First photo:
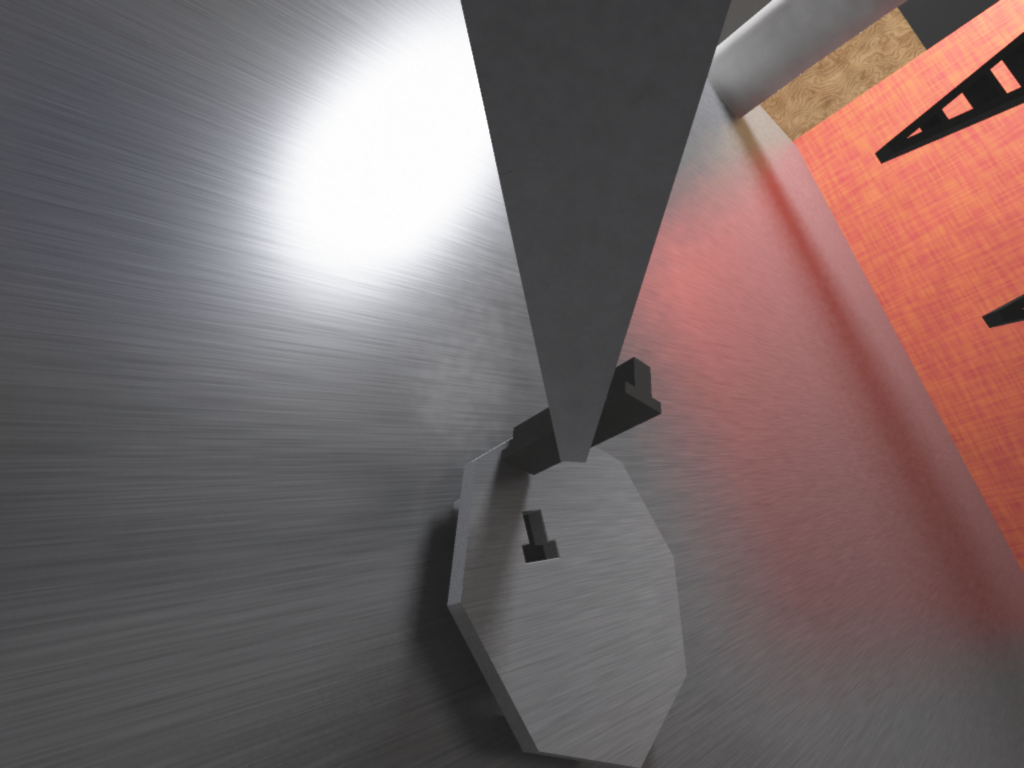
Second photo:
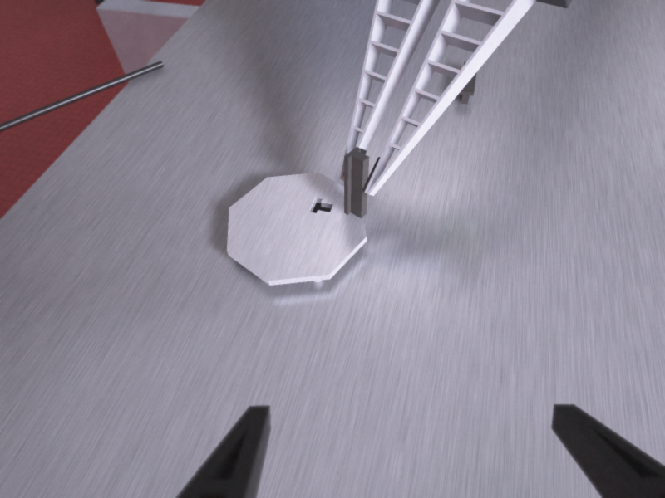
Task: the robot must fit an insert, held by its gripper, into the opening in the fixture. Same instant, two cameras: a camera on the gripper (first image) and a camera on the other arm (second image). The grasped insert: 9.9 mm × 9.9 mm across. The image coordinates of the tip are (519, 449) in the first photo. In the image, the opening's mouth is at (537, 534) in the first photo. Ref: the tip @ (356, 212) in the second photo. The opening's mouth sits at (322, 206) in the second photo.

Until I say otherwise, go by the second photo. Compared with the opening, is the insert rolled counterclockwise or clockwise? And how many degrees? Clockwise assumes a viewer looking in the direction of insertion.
clockwise, 24°

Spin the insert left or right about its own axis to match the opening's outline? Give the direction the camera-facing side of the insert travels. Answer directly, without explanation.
right

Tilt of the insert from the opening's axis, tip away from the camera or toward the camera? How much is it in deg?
toward, 5°

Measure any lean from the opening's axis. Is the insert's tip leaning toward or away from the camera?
It's leaning toward the camera.

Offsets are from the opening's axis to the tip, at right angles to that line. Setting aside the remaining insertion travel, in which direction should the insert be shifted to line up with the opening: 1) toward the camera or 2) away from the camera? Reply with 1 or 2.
2

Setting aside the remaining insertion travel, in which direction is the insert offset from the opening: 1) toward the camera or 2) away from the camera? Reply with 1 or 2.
1

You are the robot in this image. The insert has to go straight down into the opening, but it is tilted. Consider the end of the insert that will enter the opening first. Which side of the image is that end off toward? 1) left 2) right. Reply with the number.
1

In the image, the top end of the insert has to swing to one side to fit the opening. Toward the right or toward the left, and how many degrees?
Toward the left, 2°

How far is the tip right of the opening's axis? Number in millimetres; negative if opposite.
19

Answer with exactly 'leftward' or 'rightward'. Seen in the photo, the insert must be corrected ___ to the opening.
leftward

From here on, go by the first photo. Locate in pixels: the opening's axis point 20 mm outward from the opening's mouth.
(606, 510)

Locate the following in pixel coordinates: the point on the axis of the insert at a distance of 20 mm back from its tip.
(577, 417)

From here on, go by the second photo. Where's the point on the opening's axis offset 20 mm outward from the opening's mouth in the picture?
(319, 180)

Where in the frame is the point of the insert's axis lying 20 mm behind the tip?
(357, 184)

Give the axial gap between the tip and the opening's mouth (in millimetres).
1 mm

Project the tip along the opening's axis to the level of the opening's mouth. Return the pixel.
(356, 213)

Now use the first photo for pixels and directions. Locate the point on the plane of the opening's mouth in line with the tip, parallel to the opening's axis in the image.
(517, 450)

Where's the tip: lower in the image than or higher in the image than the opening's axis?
higher
